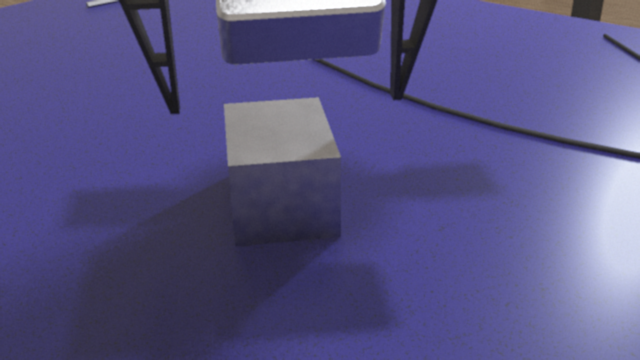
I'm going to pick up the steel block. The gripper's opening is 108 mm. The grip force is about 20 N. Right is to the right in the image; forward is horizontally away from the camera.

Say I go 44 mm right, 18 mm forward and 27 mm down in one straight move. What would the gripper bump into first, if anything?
The steel block
